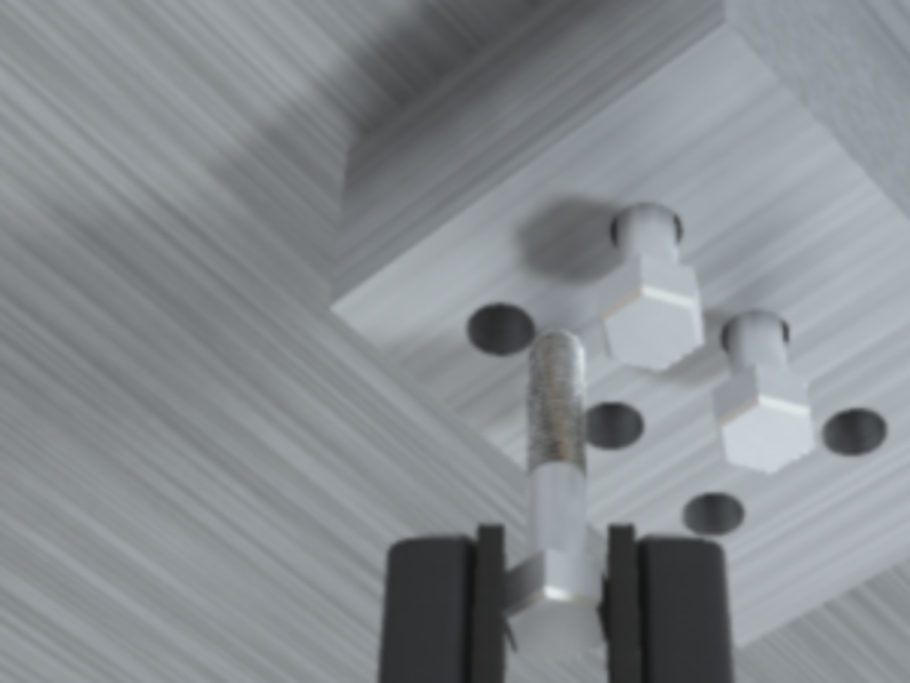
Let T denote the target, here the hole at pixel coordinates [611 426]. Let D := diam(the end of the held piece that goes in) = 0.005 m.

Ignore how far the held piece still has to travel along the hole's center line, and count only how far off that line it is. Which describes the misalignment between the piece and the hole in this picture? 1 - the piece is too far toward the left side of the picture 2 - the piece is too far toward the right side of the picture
1
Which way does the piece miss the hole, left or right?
left
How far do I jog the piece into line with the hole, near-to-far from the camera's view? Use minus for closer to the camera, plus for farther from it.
+9 mm
